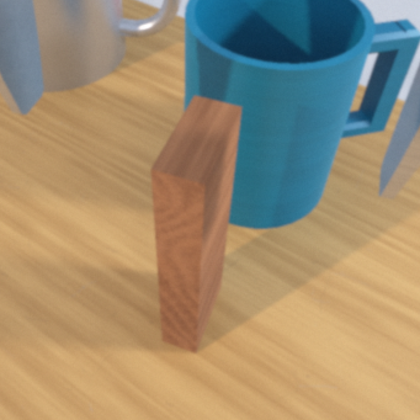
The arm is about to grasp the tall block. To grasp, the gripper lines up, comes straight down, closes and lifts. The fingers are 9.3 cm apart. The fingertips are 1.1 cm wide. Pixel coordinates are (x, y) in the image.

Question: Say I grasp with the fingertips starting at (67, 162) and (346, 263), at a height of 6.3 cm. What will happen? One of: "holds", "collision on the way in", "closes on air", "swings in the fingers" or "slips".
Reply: holds
